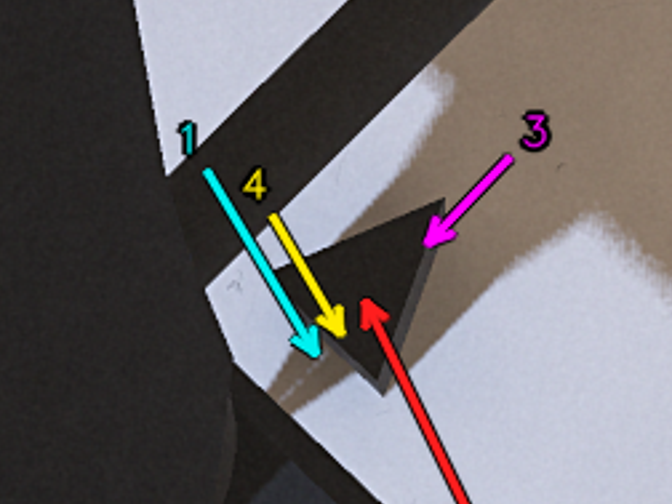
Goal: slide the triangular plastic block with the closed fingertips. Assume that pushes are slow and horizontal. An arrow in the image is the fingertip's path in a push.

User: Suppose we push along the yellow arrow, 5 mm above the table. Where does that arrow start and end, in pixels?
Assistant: From [273, 217] to [340, 332]

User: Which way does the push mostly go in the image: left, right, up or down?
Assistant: down

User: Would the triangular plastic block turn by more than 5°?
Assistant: Yes.
